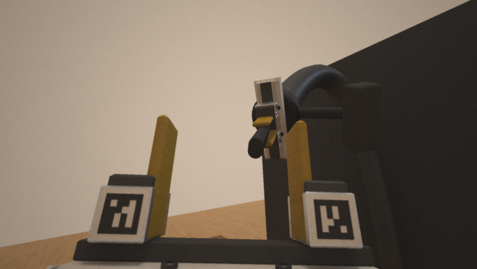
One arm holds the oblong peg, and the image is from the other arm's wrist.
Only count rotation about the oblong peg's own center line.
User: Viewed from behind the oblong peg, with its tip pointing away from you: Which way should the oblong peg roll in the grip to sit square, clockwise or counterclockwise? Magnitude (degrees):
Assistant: 14° clockwise
